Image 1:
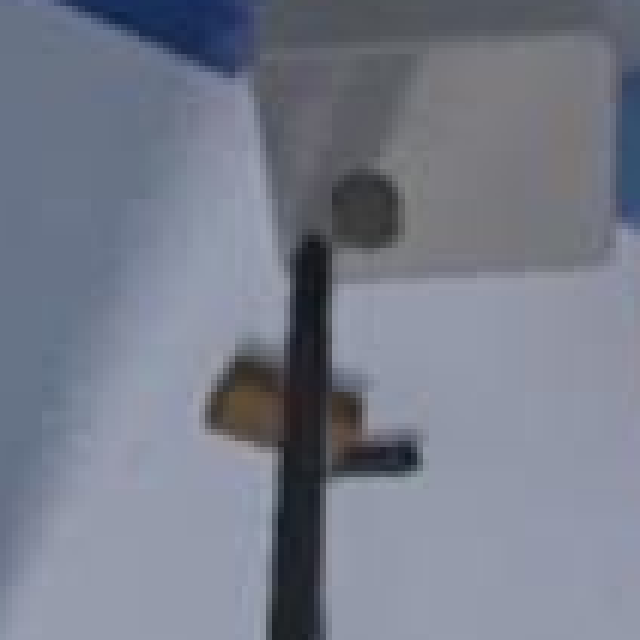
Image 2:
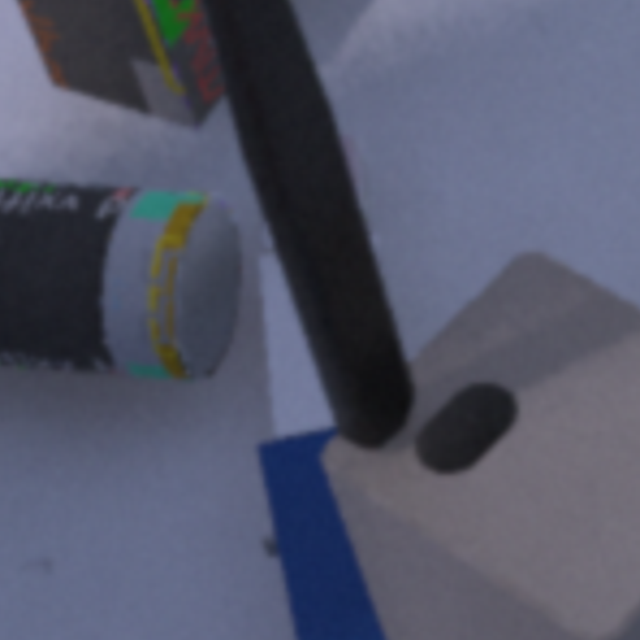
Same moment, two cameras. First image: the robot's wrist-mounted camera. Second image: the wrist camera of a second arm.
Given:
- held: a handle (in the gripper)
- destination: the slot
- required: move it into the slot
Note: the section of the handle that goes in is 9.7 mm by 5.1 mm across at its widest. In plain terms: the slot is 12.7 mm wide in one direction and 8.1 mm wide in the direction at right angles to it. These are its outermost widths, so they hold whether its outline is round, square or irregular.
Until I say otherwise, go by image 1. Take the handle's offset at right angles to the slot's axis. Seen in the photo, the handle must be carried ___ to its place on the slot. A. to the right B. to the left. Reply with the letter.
A
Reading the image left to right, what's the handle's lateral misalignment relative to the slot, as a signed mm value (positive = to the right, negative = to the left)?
-6.4 mm
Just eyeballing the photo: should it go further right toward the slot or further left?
It should go further right.
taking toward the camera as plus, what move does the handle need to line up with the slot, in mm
+6.3 mm
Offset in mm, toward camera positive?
-6.3 mm
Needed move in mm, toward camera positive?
6.3 mm
